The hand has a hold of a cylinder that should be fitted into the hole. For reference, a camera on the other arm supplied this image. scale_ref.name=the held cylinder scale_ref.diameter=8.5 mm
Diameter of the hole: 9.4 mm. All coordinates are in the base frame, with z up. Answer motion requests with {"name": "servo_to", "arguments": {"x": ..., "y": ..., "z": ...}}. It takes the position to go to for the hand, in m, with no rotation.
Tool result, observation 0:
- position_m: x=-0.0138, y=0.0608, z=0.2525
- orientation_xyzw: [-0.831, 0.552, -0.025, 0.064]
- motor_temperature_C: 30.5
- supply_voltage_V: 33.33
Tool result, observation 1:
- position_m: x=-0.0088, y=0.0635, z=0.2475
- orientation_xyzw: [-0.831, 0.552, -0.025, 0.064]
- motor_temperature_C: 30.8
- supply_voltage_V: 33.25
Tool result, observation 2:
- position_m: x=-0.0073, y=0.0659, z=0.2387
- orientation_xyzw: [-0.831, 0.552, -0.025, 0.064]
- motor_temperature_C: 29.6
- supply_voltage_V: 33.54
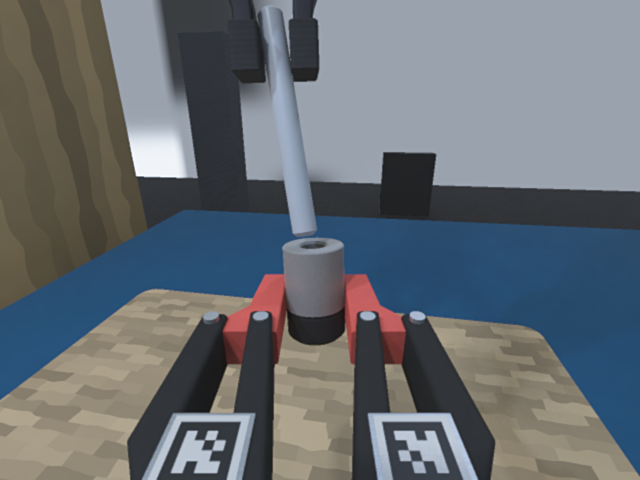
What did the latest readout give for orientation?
[-0.831, 0.552, -0.025, 0.064]
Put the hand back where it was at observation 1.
{"name": "servo_to", "arguments": {"x": -0.0088, "y": 0.0635, "z": 0.2475}}
